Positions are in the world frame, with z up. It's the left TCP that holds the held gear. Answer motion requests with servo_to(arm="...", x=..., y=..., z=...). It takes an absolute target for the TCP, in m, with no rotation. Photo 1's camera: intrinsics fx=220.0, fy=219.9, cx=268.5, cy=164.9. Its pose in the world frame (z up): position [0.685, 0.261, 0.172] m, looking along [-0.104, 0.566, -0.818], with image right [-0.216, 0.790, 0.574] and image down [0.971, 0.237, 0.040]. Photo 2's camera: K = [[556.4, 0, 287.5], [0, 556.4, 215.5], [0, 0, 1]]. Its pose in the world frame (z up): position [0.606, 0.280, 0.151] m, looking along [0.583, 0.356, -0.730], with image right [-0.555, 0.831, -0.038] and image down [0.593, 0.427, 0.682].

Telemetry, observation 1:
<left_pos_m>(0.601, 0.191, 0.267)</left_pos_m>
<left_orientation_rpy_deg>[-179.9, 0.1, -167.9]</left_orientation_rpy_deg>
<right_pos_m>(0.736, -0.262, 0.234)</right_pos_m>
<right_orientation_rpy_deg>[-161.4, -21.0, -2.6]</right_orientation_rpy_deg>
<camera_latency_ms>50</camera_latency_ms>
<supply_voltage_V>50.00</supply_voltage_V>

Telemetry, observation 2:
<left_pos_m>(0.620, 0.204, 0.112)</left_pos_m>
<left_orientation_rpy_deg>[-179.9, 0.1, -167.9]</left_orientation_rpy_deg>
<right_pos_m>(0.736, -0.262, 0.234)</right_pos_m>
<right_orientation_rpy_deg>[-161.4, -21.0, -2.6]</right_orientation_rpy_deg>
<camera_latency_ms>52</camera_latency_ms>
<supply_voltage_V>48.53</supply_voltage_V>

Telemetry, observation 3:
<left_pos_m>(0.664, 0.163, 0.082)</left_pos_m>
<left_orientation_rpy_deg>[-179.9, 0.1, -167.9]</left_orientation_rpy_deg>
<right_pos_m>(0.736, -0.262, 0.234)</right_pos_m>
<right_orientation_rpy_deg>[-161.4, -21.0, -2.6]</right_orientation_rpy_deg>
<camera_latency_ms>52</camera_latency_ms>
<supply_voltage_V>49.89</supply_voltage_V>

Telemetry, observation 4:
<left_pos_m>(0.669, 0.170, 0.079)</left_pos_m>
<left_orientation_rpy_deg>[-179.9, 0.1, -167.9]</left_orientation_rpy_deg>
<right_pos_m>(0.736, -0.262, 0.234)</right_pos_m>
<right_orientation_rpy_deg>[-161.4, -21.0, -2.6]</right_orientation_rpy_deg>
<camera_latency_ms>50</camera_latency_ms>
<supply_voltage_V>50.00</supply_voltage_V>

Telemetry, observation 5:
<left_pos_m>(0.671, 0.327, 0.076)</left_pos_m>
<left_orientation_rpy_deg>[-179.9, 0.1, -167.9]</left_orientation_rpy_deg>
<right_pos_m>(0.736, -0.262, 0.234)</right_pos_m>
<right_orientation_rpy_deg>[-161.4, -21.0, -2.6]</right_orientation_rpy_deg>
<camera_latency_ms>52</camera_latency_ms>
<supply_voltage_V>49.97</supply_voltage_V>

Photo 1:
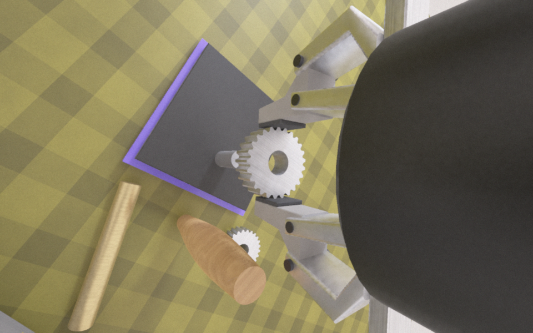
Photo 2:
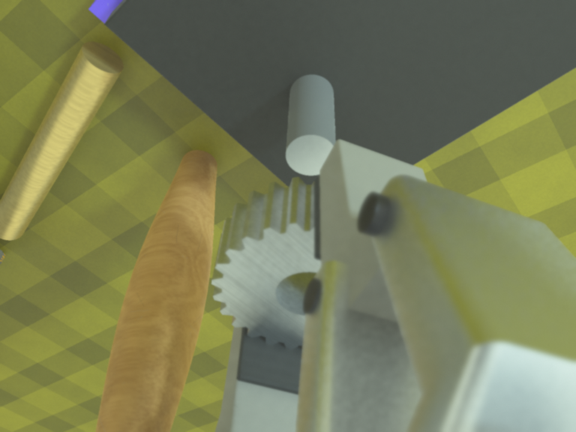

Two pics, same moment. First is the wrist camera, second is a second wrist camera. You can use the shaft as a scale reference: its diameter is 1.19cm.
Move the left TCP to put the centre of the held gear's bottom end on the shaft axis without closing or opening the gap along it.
servo_to(arm="left", x=0.670, y=0.326, z=0.076)

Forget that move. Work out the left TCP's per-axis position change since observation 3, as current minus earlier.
(0.007, 0.164, -0.006)

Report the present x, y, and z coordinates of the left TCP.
(0.671, 0.327, 0.076)
